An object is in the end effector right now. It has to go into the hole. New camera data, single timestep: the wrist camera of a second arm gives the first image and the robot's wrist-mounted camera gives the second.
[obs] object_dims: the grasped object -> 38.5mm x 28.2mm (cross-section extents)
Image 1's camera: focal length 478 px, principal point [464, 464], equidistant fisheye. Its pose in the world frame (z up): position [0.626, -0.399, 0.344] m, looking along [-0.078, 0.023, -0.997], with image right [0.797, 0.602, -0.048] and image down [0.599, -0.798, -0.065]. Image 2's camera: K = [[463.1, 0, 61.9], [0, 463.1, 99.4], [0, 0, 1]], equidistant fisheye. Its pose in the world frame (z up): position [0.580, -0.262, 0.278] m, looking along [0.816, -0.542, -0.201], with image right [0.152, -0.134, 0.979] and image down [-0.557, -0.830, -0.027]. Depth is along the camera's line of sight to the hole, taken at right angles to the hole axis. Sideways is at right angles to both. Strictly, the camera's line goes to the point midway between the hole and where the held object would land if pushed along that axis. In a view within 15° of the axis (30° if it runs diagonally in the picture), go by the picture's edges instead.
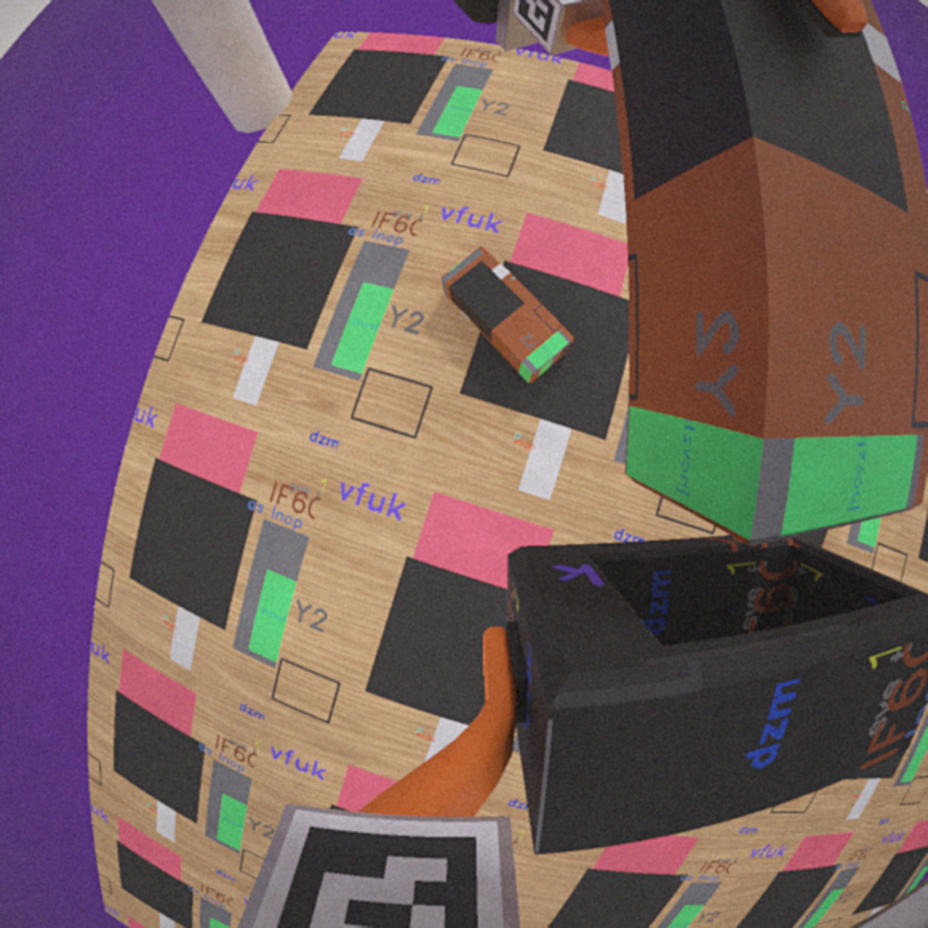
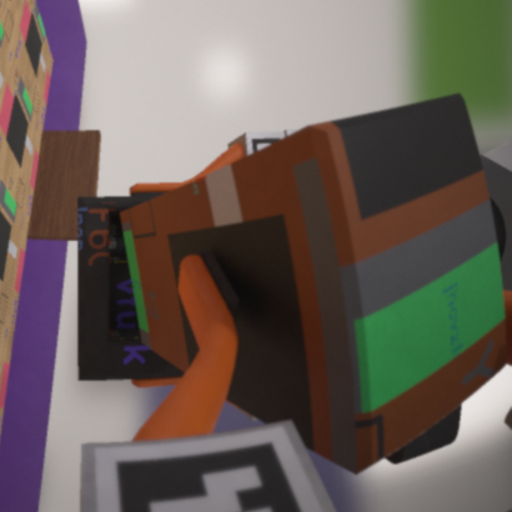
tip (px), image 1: [781, 497]
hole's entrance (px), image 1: [750, 576]
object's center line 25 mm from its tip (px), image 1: [793, 318]
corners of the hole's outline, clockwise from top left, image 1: [593, 555], [792, 539], [910, 592], [665, 641]
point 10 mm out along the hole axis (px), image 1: [757, 511]
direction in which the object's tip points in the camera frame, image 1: [0.01, 0.98, 0.22]
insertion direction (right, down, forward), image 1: [0.01, 0.99, 0.11]
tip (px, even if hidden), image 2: [176, 268]
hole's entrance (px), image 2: [159, 274]
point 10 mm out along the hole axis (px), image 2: [166, 276]
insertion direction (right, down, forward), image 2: [0.02, 0.32, 0.95]
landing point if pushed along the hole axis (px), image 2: [168, 267]
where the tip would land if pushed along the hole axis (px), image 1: [771, 581]
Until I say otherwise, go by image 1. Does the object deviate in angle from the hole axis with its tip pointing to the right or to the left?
left
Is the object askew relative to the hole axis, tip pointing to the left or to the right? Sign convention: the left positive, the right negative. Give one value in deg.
3.8
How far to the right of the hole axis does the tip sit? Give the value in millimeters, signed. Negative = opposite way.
3.4
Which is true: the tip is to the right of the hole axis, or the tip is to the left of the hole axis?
right
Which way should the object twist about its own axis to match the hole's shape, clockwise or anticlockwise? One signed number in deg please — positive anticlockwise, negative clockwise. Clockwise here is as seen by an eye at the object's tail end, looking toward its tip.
-9.0
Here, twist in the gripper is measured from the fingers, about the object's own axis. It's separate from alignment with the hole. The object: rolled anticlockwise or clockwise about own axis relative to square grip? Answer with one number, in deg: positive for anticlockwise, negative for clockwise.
9.0
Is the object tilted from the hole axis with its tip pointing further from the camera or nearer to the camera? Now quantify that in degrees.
4.9° further
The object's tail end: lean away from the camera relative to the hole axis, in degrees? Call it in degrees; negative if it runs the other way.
-4.9
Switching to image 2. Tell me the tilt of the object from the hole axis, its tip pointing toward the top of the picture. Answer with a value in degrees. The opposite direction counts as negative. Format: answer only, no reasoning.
-0.1
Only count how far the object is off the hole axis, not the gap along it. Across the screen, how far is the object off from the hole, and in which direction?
2.7 mm to the right
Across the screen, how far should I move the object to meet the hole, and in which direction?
2.7 mm to the left
